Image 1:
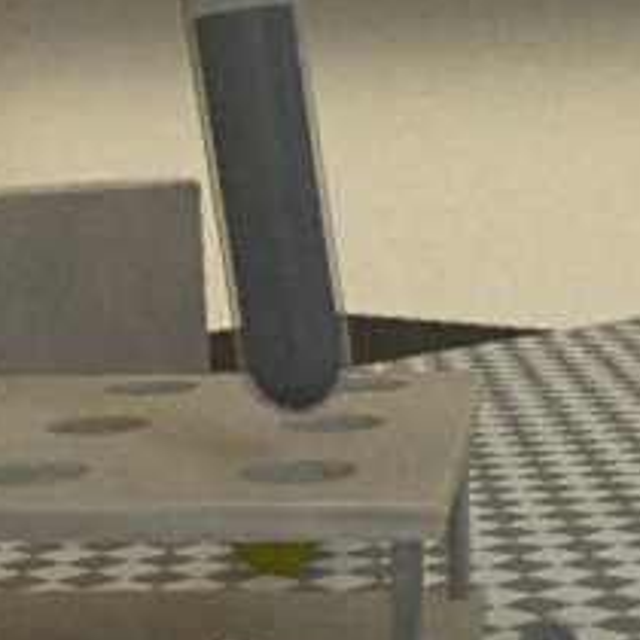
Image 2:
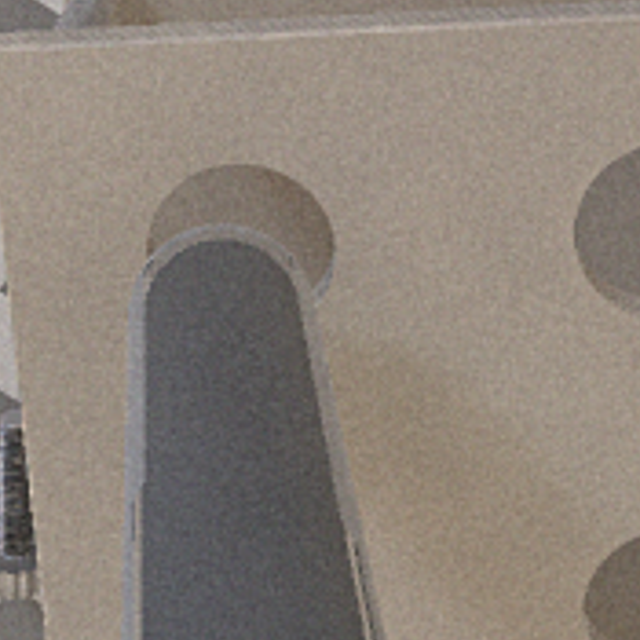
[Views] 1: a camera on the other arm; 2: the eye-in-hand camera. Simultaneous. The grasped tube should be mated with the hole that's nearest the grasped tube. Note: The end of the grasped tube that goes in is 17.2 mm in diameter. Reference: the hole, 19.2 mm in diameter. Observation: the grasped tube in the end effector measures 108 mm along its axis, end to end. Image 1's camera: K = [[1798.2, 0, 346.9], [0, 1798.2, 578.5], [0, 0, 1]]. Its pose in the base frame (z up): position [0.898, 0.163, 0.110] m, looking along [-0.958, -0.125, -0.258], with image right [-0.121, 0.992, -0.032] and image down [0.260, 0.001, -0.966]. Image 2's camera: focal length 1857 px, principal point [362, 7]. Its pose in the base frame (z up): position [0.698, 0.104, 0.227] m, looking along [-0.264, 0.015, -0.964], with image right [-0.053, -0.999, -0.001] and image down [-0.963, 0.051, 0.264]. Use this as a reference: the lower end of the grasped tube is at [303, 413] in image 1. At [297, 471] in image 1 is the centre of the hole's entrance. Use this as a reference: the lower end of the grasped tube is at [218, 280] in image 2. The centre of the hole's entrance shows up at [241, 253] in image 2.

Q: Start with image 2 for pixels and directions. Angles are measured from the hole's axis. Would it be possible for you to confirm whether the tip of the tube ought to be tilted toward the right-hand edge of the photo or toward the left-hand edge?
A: It ought to be tilted toward the right-hand edge.
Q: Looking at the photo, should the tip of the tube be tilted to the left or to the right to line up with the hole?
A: To the right.
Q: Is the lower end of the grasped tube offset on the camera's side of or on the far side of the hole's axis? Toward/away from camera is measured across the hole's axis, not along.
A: Camera's side
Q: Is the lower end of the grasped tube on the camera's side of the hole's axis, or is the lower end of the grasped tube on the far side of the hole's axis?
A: Camera's side
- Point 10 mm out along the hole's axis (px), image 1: [294, 408]
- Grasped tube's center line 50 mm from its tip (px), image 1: [252, 79]
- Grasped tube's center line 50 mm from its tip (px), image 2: [246, 573]
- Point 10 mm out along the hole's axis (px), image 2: [234, 294]
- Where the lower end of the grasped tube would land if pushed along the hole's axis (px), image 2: [225, 242]
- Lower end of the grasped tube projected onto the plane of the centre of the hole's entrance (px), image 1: [305, 473]
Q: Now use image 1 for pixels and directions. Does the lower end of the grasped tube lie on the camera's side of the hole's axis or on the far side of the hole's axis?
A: Camera's side
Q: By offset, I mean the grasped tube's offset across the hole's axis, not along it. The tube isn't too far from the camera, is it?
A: No, it isn't.
